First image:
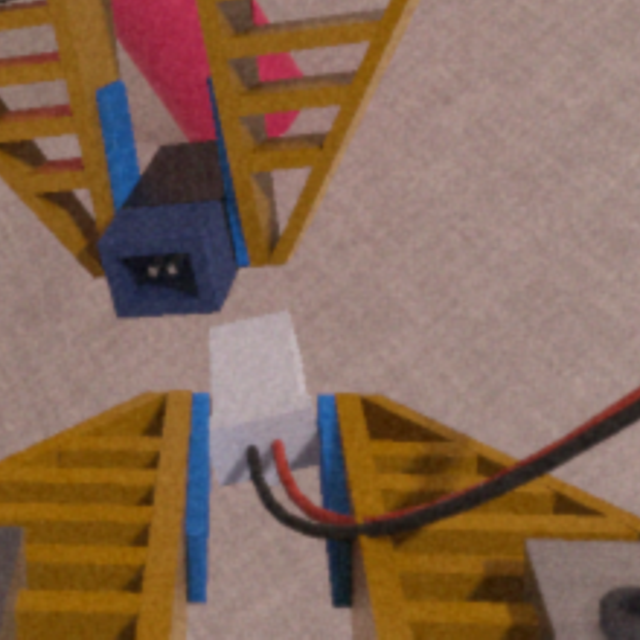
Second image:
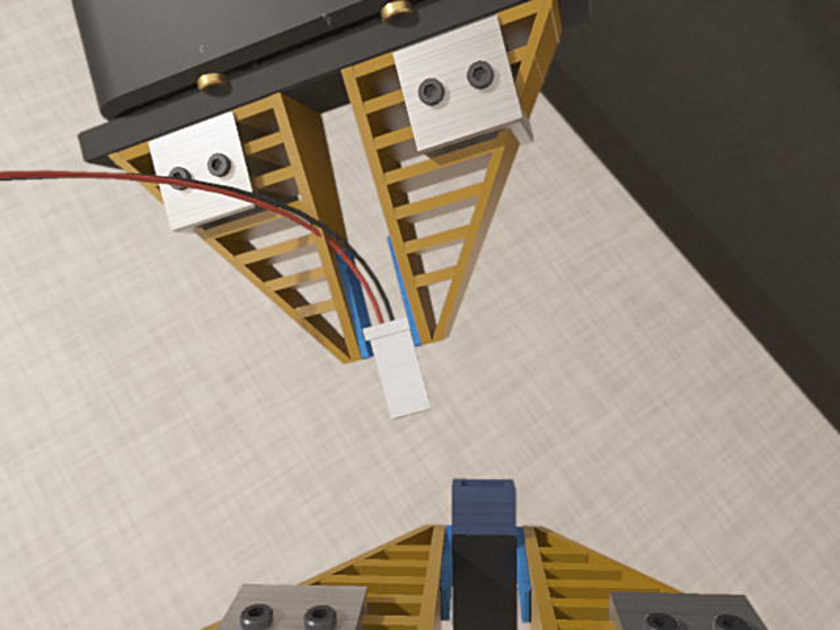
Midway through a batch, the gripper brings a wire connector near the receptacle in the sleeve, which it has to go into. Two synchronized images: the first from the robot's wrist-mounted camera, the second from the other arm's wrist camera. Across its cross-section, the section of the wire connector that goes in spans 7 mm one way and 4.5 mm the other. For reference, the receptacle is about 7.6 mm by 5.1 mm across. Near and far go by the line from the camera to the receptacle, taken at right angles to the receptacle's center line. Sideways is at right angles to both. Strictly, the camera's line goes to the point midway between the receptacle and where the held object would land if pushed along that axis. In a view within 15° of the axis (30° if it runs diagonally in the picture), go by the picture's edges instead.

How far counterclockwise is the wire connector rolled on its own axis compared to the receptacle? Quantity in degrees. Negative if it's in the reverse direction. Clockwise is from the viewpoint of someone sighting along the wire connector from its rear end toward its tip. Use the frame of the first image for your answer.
3

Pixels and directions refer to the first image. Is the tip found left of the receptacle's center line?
No

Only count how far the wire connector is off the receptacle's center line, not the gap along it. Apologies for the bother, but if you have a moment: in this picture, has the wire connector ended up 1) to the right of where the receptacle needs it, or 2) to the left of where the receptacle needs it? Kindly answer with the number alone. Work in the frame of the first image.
1

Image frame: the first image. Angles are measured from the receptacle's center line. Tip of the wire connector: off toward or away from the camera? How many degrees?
Away, 8°

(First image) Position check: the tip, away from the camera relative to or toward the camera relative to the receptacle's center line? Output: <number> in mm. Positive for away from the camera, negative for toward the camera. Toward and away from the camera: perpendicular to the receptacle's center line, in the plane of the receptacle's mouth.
-7

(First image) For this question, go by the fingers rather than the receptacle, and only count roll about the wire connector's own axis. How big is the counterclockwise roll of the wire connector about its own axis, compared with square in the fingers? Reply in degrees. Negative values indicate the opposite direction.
14

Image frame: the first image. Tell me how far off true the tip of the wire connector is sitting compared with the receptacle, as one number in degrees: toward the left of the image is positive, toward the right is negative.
12°

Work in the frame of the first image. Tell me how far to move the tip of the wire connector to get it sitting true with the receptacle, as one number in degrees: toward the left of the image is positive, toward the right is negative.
-12°
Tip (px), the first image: [254, 340]
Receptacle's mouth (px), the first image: [158, 278]
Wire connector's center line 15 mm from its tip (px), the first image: [263, 437]
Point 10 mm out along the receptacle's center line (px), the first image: [129, 332]
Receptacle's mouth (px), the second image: [483, 483]
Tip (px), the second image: [412, 413]
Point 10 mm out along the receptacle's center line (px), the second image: [482, 425]
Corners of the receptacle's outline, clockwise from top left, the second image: [461, 480], [504, 480], [506, 486], [461, 486]
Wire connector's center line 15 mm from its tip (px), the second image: [389, 331]
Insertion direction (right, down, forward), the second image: [0.01, 1.00, -0.04]
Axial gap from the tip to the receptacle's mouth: 12 mm
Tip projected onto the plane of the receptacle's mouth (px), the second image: [412, 482]
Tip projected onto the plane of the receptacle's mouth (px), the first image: [281, 273]
